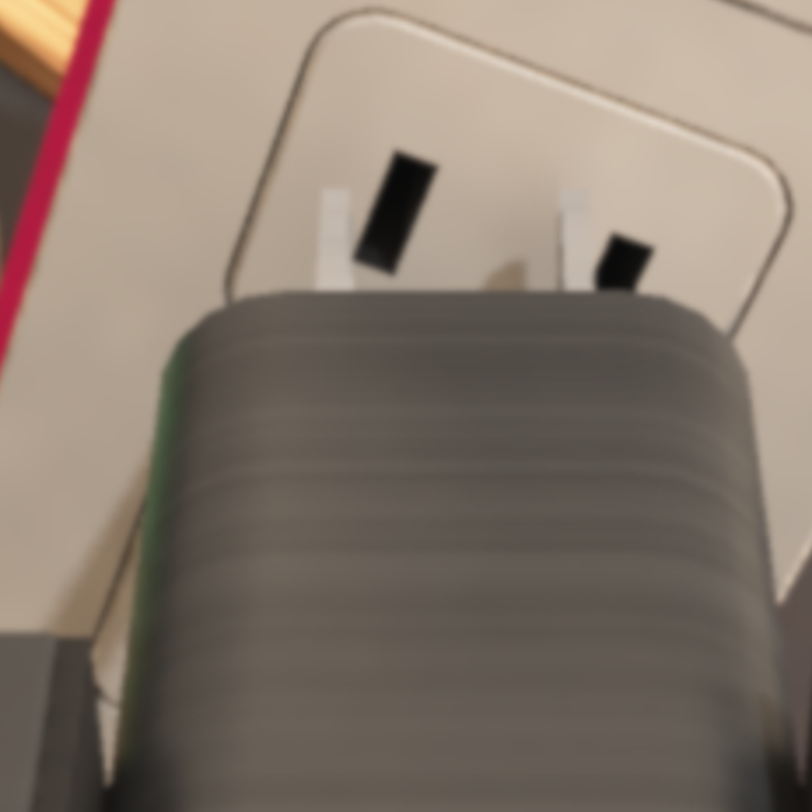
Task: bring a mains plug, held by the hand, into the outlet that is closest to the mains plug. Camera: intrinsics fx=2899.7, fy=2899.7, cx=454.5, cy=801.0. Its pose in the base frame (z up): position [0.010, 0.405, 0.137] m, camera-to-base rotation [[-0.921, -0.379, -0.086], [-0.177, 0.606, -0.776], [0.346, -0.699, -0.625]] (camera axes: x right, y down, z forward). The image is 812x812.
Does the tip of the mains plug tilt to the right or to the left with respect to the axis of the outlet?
Left
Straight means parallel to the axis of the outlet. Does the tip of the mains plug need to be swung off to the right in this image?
Yes.
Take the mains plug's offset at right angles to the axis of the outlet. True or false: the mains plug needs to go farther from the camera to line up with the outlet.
True
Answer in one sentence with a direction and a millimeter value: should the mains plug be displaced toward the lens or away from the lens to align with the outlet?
It should be displaced 1.8 mm away from the lens.
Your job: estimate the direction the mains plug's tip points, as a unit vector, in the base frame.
[0.20, -0.98, 0.02]
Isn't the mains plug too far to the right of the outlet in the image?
No
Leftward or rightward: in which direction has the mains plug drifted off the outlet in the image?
Leftward
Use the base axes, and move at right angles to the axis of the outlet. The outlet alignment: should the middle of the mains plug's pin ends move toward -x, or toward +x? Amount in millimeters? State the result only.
3.0 mm -x
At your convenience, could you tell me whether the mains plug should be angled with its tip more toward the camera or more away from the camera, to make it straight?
Away
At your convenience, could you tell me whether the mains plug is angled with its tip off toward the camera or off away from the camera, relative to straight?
Toward
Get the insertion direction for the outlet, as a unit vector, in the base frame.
[0.10, -1.00, 0.00]
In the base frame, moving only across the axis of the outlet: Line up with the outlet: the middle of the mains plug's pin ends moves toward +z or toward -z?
-z
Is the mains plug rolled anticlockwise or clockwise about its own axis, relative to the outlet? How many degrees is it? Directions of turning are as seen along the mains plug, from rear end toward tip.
20 degrees anticlockwise
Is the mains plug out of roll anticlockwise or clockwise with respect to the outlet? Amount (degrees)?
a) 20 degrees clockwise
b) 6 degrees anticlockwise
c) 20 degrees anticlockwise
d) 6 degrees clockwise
c
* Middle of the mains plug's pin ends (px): (455, 236)
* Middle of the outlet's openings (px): (502, 254)
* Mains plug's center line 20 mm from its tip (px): (455, 457)
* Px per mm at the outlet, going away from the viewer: 16.0
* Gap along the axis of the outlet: 2.2 mm
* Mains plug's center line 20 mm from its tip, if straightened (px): (419, 436)
